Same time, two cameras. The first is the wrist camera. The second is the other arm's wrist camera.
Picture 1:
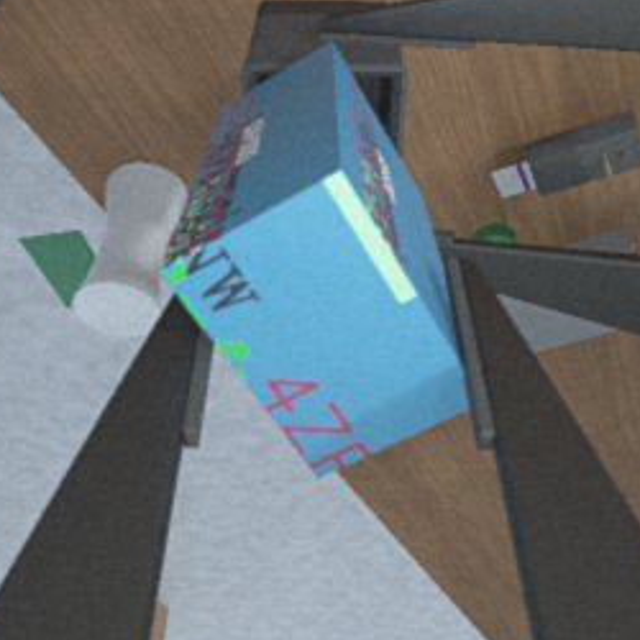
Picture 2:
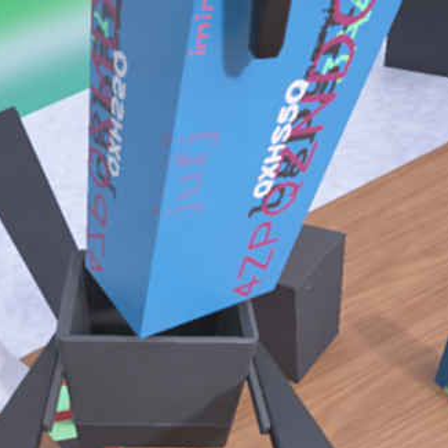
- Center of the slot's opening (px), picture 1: (323, 168)
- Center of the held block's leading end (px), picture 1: (325, 152)
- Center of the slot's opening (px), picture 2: (156, 290)
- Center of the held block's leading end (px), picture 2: (180, 278)
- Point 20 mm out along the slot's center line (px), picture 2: (158, 230)
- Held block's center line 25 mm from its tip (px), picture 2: (199, 197)
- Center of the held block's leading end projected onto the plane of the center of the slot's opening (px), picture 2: (179, 291)
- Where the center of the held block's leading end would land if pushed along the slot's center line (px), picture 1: (325, 144)

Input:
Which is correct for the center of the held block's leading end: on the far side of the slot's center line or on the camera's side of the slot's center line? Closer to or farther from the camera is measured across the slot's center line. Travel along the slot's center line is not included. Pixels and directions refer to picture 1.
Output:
Camera's side

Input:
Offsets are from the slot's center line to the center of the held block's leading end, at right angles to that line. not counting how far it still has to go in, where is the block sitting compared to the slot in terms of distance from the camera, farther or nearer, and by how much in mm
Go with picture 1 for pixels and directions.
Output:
nearer, 6.6 mm

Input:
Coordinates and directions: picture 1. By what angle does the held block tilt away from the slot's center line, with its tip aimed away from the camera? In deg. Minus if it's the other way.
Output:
6.1

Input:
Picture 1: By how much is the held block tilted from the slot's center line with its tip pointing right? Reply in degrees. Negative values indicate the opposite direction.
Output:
-0.1

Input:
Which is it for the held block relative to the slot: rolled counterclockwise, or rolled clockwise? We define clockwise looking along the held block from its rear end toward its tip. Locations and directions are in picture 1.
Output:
Counterclockwise

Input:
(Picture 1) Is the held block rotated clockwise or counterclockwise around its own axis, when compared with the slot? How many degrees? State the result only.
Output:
Counterclockwise, 31.4°

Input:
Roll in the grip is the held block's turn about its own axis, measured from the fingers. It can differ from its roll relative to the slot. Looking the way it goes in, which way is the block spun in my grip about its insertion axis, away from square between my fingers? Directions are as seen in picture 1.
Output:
Counterclockwise
